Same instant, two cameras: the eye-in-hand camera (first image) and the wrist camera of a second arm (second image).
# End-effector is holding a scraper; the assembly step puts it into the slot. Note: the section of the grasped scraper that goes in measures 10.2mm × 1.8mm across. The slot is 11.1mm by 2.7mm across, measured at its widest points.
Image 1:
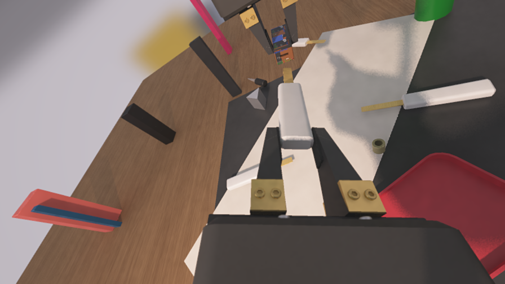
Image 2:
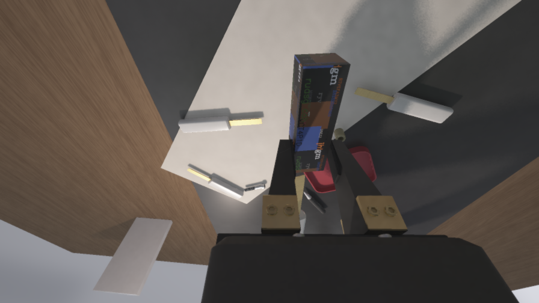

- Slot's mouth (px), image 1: [284, 55]
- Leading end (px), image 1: [287, 68]
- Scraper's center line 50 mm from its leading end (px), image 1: [289, 85]
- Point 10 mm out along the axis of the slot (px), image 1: [284, 58]
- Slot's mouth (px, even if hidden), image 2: [304, 162]
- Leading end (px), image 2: [300, 176]
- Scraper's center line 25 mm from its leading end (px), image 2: [297, 195]
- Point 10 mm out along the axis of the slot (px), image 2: [303, 171]
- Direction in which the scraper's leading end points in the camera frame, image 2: [0.00, -0.83, -0.55]
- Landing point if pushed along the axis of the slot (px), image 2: [302, 157]
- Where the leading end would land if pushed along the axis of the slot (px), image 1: [285, 59]

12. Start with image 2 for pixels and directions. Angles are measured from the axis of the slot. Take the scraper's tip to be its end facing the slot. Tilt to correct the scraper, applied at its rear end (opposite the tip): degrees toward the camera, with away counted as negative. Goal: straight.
-7°

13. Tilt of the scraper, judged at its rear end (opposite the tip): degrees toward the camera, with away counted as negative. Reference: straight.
7°

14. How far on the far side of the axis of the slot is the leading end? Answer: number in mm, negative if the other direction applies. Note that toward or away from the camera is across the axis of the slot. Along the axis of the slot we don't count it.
+6.3

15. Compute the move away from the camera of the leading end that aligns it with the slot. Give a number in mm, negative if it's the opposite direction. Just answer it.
-6.3

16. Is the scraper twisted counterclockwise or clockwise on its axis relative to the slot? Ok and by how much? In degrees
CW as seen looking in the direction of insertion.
Clockwise, 16 degrees

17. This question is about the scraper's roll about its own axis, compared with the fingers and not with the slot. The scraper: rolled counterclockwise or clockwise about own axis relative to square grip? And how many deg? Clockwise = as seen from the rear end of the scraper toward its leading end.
Counterclockwise, 3 degrees
